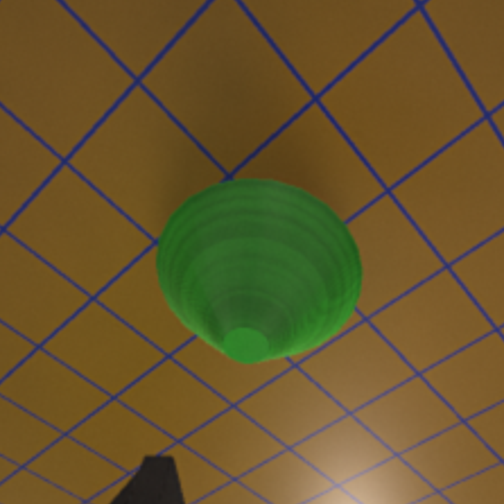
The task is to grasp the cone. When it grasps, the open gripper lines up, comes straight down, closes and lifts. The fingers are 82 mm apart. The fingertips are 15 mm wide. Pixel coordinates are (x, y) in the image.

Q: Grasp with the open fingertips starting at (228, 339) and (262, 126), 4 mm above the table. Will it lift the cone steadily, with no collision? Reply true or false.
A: false
